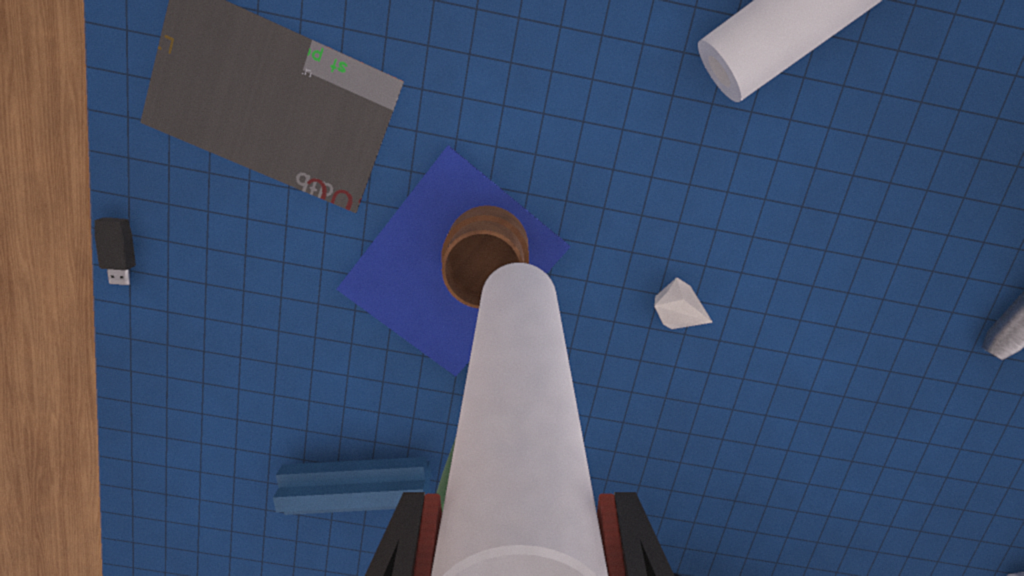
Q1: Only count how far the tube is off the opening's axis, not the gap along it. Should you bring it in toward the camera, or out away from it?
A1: In toward the camera

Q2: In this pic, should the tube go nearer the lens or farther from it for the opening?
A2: Nearer

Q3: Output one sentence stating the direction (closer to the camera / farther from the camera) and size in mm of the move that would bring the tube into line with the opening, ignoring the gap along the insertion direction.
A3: Move it 6.8 mm closer to the camera.

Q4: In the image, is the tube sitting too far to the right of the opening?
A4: Yes

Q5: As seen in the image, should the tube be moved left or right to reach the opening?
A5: Left

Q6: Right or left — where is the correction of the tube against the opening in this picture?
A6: Left
